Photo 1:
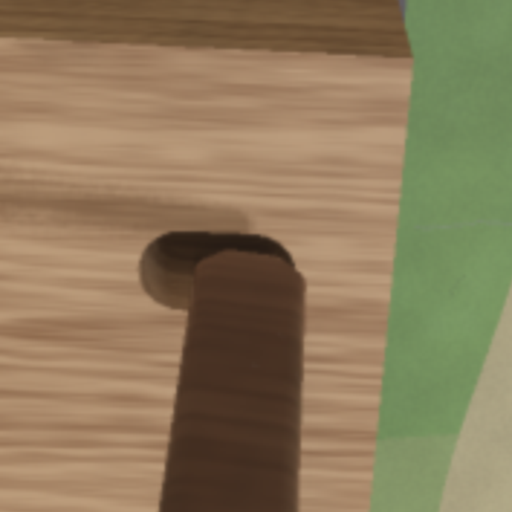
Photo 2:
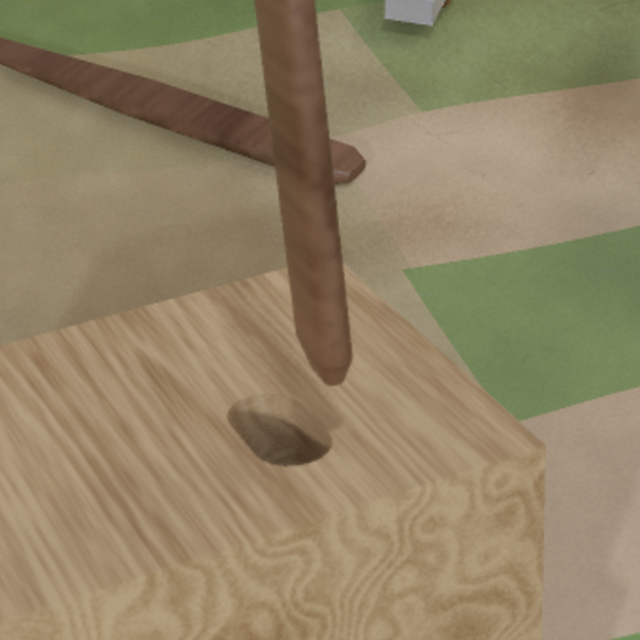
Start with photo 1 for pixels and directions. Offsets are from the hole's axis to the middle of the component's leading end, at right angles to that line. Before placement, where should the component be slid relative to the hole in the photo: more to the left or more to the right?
It should be slid more to the left.

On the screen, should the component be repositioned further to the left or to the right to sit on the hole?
It should be repositioned further to the left.

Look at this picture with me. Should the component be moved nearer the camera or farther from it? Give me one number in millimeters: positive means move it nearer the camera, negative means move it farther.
-6 mm

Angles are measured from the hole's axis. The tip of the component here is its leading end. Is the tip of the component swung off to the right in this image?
Yes.

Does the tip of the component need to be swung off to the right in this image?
No.

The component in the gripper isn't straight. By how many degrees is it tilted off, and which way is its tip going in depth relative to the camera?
2°, tip toward the camera

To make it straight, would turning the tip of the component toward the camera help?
No

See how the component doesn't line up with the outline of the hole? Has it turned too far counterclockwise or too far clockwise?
clockwise

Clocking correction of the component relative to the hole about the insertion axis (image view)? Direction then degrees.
CCW 5 deg

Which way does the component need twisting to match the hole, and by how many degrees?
Counterclockwise, 5°
